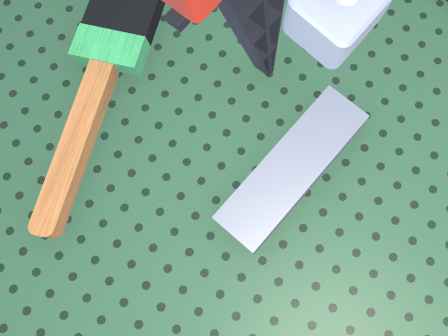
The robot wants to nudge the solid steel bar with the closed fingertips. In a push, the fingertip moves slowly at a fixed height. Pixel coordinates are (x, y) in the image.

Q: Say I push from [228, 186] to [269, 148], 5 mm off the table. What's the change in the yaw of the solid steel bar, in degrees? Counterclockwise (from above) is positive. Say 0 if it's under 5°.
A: 0
